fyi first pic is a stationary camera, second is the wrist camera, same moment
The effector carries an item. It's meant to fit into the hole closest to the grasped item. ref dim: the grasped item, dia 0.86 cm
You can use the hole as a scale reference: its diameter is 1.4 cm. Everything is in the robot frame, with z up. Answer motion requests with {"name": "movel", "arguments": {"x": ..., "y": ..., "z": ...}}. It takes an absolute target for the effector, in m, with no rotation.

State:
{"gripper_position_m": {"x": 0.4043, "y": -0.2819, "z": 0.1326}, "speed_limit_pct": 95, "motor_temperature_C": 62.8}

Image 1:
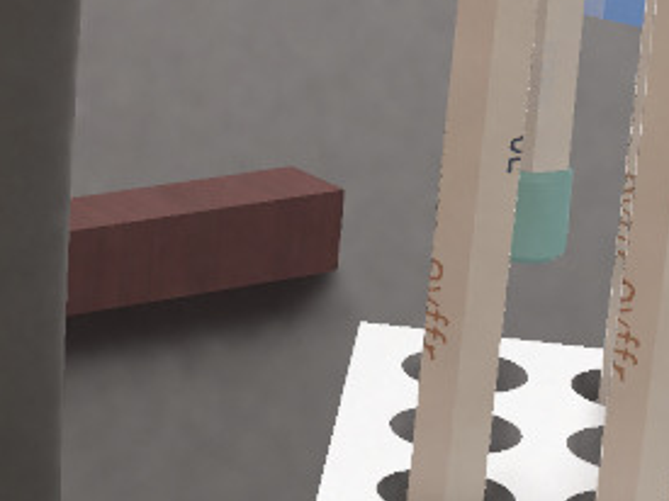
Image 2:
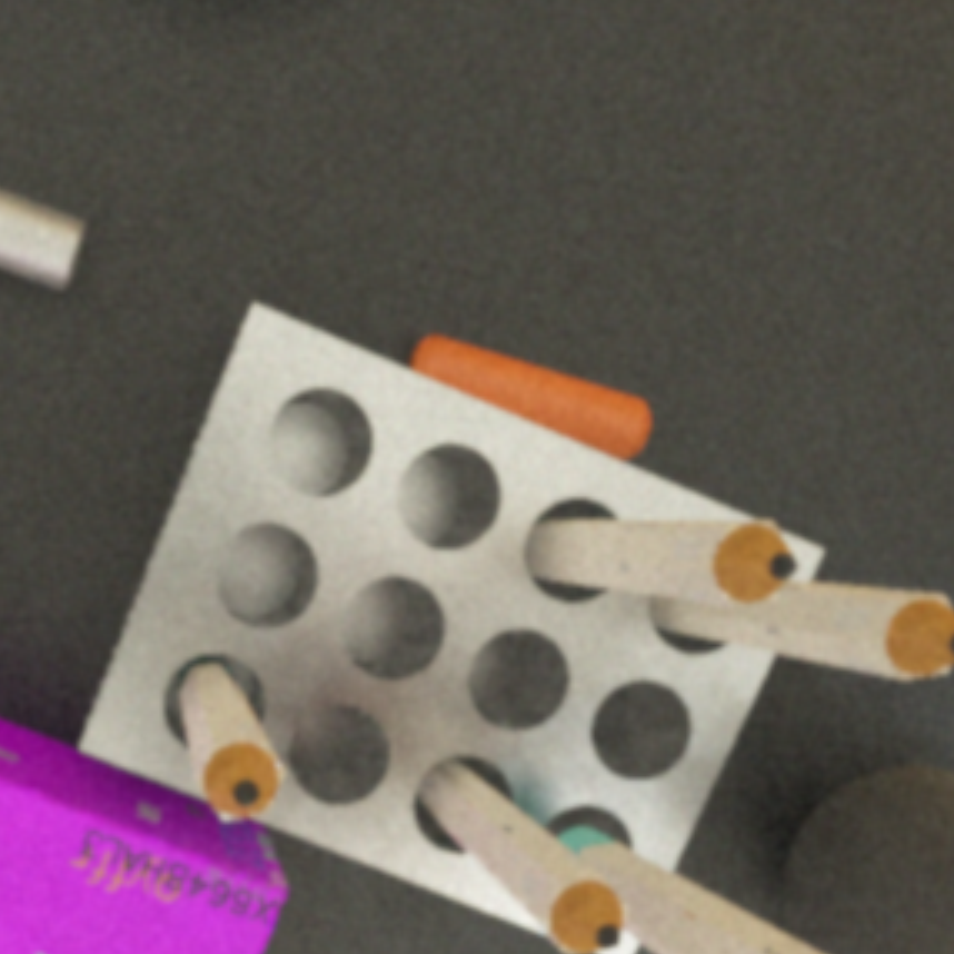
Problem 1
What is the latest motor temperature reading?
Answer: 62.8 C
